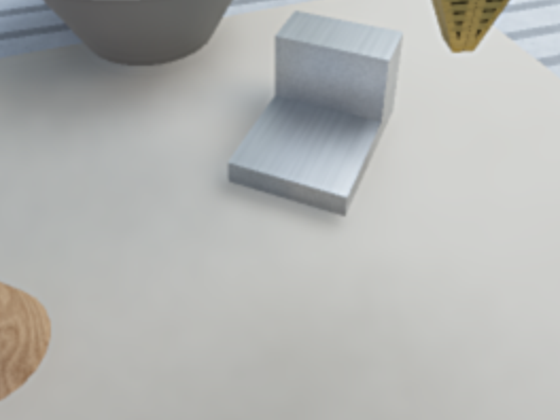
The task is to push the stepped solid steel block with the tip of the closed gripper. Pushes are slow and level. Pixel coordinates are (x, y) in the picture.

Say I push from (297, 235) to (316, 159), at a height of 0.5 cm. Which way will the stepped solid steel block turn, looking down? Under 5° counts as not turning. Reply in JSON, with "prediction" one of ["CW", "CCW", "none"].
{"prediction": "none"}
